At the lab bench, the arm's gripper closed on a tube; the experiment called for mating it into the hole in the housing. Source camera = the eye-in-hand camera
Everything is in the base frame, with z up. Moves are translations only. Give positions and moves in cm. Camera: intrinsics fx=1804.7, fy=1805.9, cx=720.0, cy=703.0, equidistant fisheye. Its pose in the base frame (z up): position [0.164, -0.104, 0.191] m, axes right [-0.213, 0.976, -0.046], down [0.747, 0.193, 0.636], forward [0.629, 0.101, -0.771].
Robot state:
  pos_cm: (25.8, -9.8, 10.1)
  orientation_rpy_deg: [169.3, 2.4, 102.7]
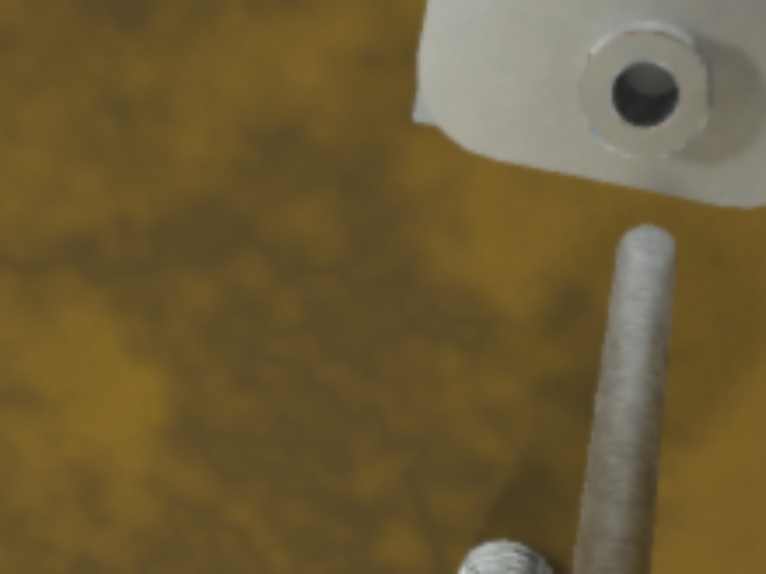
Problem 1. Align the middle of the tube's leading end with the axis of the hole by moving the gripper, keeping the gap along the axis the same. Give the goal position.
(24.0, -10.2, 9.8)
